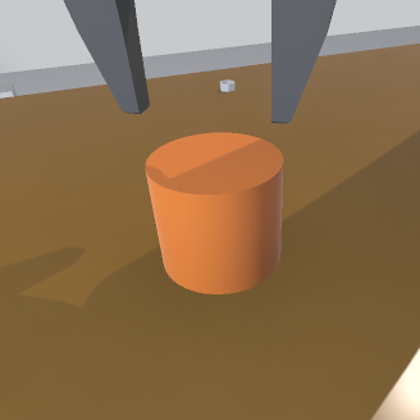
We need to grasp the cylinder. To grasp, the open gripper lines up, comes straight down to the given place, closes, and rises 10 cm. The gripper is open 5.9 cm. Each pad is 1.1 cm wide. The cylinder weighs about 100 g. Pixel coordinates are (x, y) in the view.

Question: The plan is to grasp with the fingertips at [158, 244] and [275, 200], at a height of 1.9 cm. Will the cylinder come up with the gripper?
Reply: Yes
